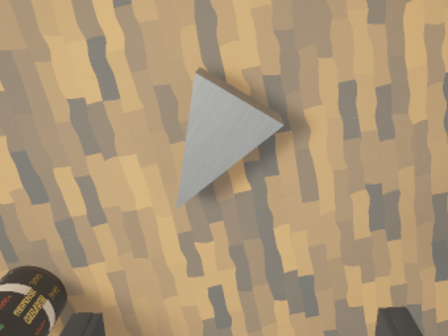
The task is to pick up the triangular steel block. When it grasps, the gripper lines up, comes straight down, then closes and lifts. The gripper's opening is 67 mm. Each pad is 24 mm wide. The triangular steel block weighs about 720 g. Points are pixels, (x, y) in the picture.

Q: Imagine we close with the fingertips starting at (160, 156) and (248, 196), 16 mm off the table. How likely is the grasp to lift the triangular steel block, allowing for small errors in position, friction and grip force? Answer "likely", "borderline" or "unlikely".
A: borderline
